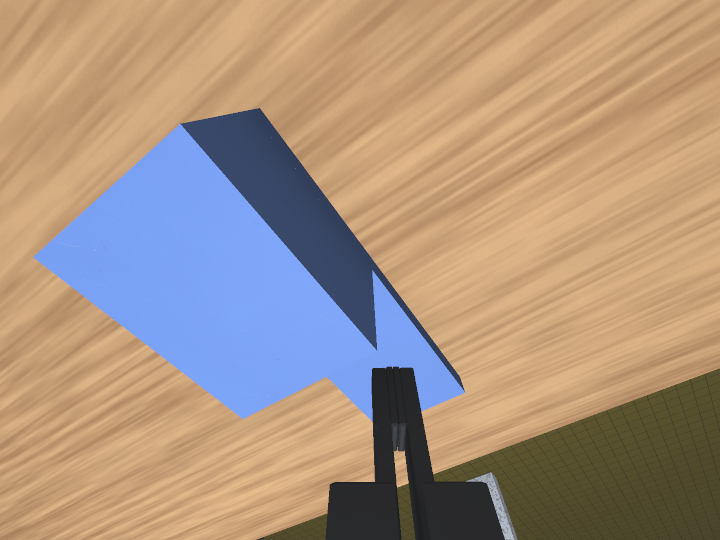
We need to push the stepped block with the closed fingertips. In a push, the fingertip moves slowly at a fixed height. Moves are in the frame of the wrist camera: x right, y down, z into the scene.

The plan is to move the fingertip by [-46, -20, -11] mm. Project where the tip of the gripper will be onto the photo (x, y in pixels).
[254, 327]

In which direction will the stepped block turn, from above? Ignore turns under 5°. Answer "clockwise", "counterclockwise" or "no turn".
no turn
